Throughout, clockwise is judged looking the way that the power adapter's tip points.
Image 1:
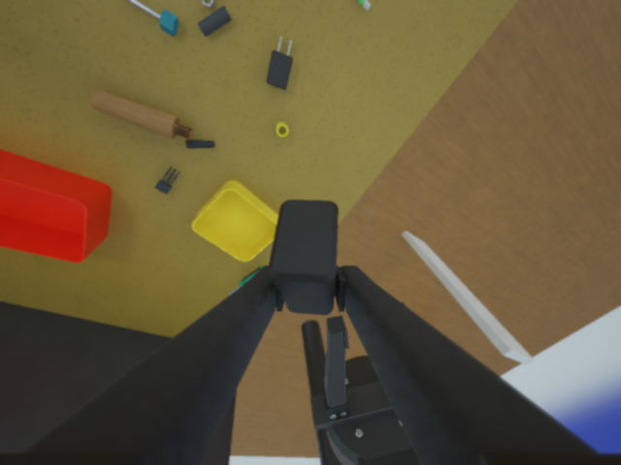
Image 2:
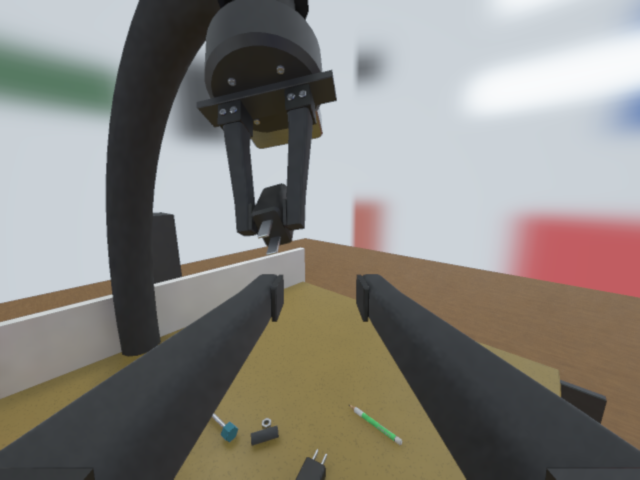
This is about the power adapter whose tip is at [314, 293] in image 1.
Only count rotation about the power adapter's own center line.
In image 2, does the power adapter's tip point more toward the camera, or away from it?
Toward

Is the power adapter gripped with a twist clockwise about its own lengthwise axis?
Yes

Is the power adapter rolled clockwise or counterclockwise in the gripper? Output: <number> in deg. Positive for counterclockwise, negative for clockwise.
-5
